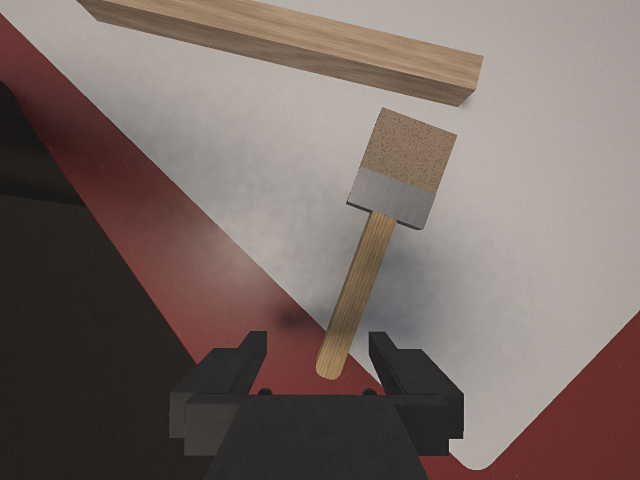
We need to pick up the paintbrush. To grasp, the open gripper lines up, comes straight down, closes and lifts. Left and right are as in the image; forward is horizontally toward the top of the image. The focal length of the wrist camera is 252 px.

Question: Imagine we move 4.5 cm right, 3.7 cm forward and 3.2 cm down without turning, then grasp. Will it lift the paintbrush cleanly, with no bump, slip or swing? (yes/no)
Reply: yes

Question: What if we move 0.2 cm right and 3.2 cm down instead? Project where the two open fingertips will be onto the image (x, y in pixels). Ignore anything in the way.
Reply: (278, 324) and (361, 324)

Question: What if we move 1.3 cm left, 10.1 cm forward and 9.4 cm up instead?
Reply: (126, 67) and (391, 70)

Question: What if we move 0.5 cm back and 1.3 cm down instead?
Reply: (271, 341) and (364, 342)

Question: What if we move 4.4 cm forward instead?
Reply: (267, 269) and (368, 269)

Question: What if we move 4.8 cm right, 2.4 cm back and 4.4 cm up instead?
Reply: (358, 439) and (500, 440)
